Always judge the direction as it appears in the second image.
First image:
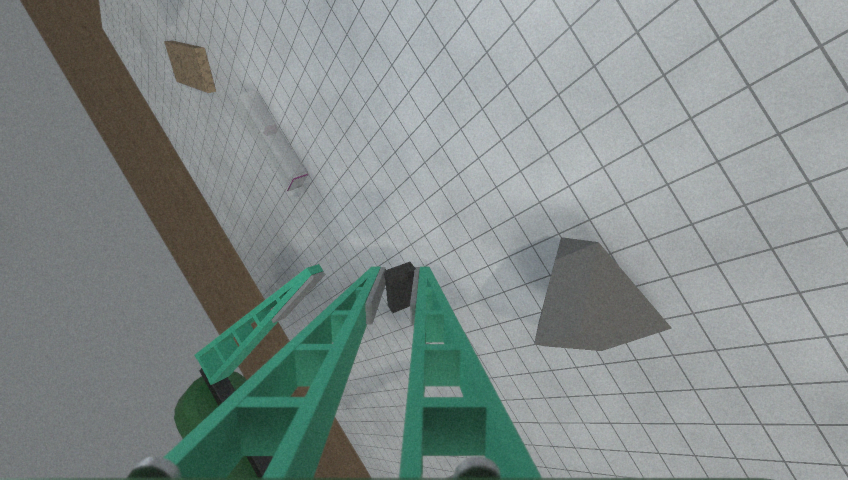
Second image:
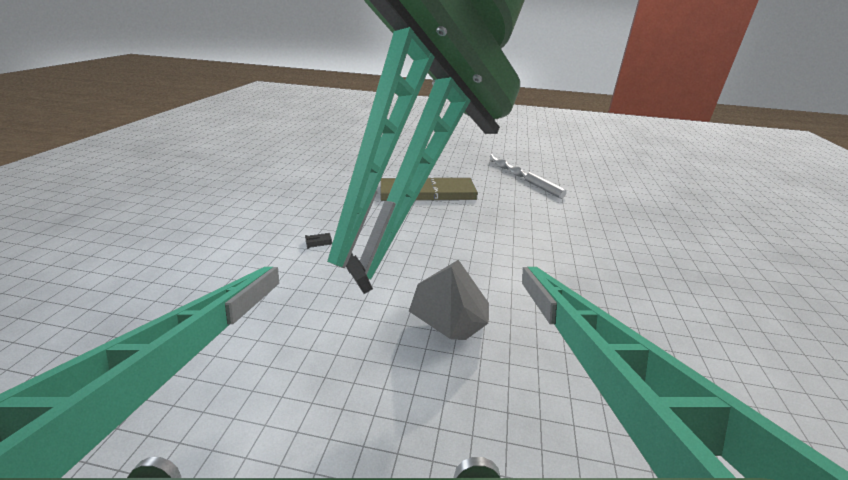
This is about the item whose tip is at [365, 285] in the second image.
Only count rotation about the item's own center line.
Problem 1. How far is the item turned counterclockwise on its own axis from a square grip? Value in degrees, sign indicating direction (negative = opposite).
-30
